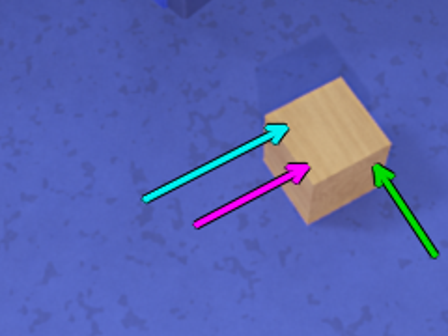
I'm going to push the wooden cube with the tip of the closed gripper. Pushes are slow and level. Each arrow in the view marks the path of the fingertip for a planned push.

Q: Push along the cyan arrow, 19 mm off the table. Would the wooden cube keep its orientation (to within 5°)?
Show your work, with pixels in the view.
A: The push goes from (145, 199) to (284, 127).
In the view, it goes mostly right.
The center of mass is at (323, 152). Projected to the push's height, it's at (325, 143).
The push's line passes above the center of mass.
Pushing right, above the center of mass, turns it clockwise.
Answer: No
